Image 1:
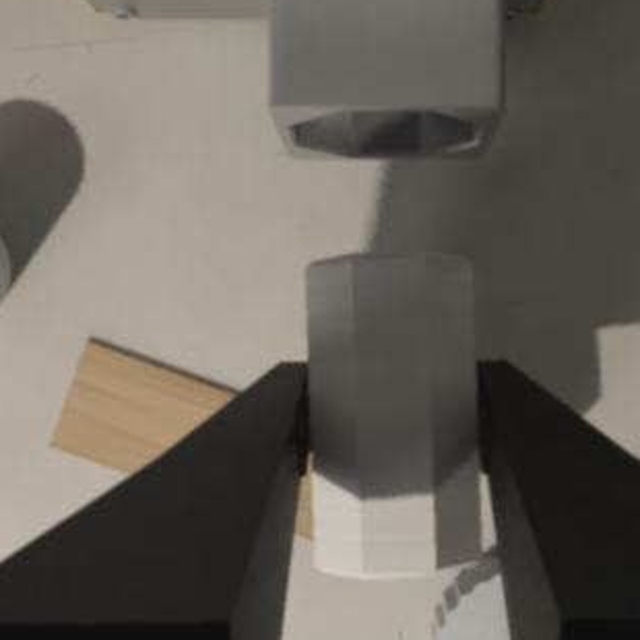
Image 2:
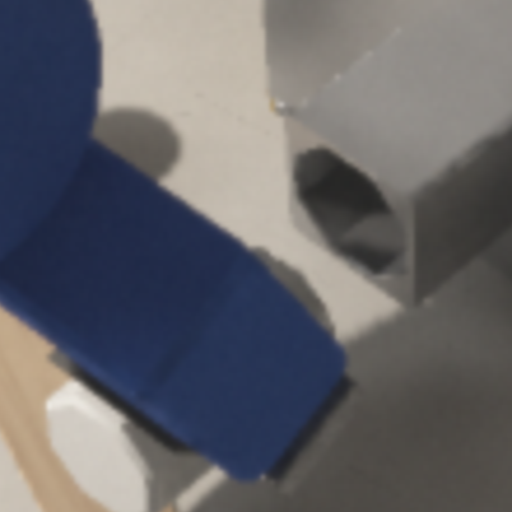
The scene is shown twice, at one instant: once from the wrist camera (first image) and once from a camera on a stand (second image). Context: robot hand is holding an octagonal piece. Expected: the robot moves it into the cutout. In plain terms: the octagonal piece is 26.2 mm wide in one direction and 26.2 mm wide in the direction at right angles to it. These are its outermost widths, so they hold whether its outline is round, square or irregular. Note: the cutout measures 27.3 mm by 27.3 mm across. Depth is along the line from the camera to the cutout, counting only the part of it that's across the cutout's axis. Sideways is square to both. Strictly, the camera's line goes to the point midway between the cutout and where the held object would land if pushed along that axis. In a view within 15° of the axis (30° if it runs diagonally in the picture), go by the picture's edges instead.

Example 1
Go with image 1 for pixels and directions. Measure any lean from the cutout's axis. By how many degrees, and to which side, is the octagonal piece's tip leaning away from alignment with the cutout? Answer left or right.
2 degrees, left
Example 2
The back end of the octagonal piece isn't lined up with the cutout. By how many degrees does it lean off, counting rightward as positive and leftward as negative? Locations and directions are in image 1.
+2°
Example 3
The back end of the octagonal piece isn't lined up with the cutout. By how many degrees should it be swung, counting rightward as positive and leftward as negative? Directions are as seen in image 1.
-2°
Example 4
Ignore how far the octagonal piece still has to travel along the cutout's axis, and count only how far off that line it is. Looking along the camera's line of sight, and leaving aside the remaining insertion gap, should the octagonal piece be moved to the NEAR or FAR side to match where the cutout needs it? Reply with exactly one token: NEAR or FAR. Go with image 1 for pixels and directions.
NEAR
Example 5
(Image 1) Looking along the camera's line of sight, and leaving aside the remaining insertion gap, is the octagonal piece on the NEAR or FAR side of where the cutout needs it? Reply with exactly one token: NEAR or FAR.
FAR
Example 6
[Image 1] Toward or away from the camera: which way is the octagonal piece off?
Away from the camera
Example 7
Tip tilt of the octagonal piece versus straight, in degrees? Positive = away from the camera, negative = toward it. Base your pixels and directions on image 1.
+2°
